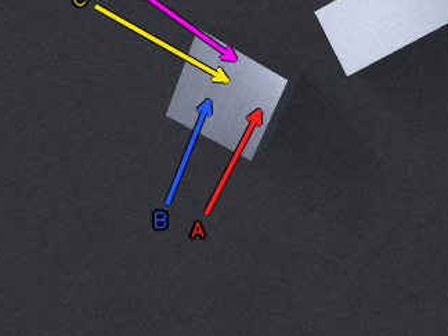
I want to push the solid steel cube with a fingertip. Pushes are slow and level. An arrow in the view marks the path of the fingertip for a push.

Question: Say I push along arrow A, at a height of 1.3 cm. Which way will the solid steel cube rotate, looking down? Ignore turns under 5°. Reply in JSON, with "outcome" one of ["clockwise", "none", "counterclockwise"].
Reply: {"outcome": "counterclockwise"}
